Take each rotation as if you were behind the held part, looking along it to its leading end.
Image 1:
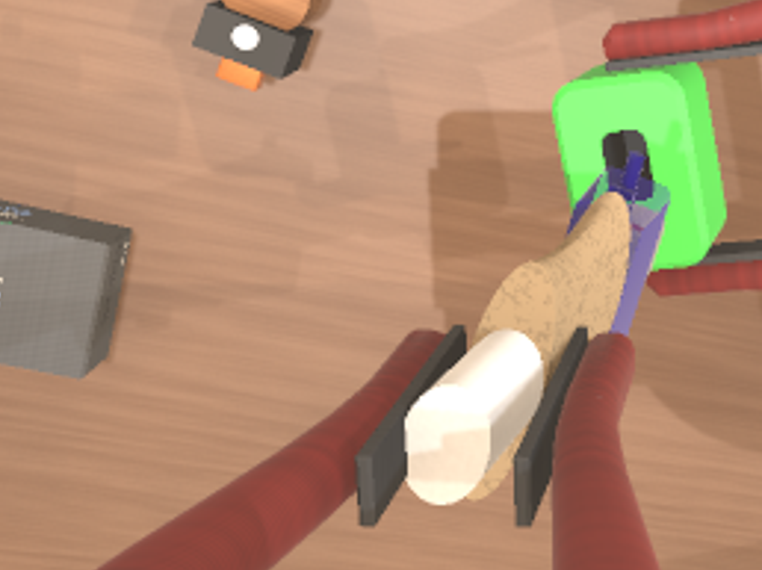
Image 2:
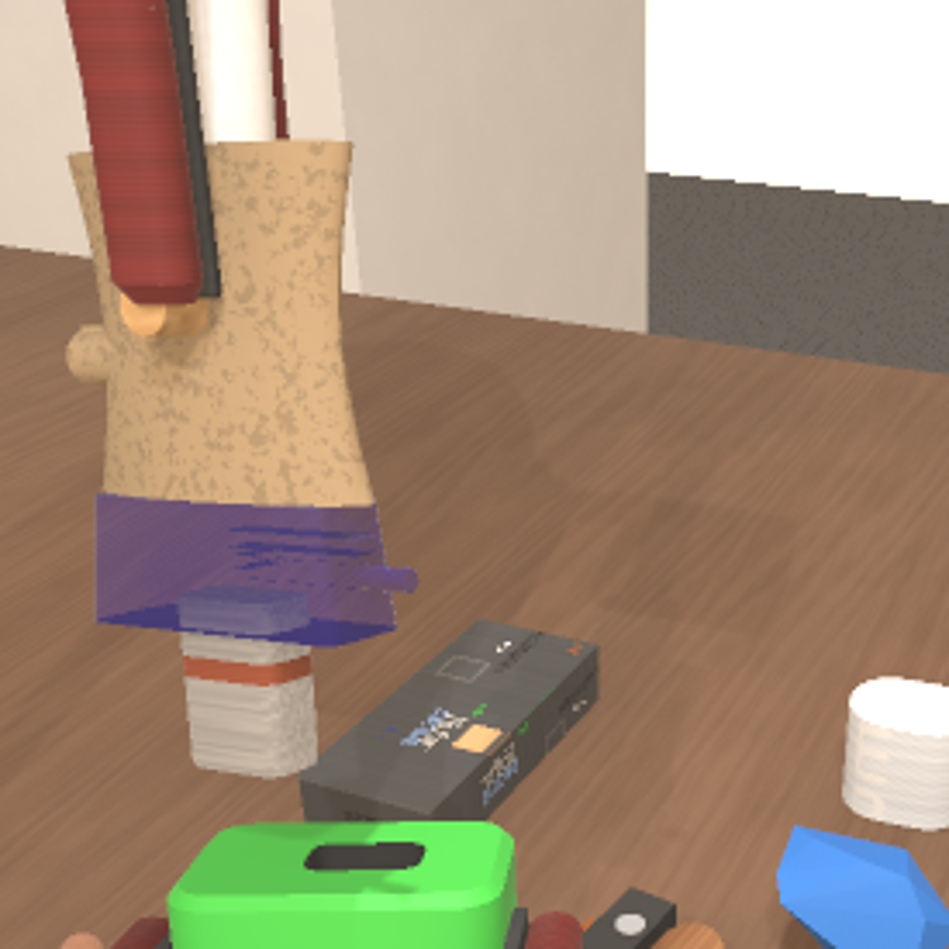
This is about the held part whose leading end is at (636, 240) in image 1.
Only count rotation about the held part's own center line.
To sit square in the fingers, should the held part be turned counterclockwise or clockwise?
Counterclockwise
